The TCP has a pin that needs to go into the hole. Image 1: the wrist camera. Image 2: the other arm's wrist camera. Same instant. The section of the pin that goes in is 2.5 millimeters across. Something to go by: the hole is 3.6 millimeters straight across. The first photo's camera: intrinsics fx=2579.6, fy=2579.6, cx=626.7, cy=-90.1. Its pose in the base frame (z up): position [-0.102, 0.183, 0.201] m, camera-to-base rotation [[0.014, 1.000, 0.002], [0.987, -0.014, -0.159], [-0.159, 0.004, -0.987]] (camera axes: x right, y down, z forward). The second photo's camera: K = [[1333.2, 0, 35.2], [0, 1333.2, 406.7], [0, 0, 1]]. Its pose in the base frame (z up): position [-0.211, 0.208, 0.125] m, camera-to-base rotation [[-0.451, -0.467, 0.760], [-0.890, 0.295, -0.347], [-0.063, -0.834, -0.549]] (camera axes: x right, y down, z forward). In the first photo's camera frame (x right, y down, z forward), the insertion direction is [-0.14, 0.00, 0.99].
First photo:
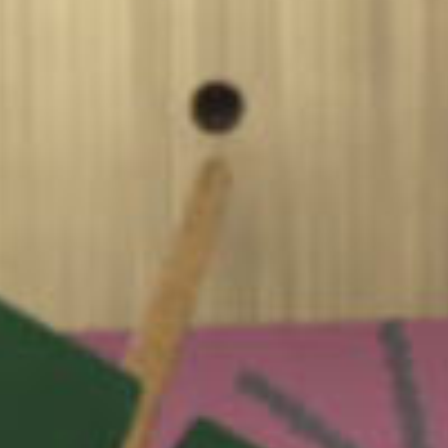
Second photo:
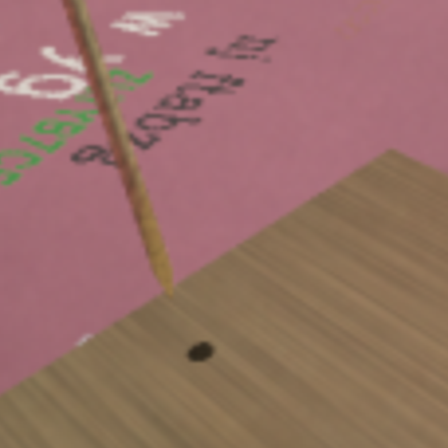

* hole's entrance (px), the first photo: (217, 107)
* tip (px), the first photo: (221, 157)
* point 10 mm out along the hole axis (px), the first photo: (214, 119)
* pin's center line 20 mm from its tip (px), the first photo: (180, 273)
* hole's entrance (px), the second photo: (200, 352)
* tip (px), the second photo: (171, 297)
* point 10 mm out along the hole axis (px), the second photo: (180, 291)
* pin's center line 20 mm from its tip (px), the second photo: (121, 147)
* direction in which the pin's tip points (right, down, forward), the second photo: [0.33, 0.85, 0.42]
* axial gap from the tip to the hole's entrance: 7.9 mm
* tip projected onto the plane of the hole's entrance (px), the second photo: (187, 344)
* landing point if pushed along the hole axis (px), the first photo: (222, 146)
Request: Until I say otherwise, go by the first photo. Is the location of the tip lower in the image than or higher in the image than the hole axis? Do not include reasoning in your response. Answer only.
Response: lower
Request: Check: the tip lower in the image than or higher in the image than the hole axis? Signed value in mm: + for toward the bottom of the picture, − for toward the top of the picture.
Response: 2.6
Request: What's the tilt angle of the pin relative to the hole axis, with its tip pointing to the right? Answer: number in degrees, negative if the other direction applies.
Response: 6
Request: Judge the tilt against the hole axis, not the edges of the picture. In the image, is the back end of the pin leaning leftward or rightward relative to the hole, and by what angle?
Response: Leftward, 6°
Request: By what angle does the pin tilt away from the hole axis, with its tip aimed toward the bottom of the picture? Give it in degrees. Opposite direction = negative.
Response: -13
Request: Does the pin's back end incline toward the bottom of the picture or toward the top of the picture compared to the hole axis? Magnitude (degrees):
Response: 13° down
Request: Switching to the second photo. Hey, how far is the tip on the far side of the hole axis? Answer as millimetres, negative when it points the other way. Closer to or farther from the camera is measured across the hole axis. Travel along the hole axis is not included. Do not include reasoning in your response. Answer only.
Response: 2.3
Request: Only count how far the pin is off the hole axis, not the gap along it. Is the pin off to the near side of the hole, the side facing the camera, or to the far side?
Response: far
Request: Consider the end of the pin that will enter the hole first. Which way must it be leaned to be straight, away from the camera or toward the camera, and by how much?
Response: Away from the camera, 14°
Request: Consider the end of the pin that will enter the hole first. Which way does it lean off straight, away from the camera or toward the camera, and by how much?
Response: Toward the camera, 14°
